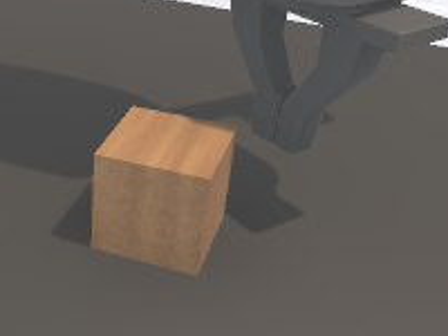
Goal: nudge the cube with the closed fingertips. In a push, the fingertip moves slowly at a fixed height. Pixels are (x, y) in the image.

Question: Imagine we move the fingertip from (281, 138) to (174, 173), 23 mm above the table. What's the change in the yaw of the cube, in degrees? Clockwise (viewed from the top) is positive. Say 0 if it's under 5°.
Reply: 13
